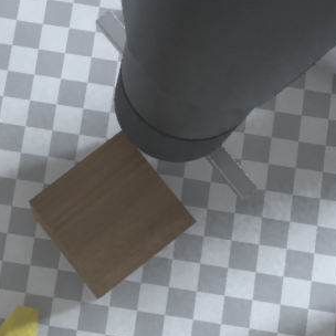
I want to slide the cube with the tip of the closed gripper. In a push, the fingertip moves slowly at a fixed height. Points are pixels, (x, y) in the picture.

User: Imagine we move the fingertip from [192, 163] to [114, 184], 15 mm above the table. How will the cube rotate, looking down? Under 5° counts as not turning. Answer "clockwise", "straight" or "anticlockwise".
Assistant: anticlockwise
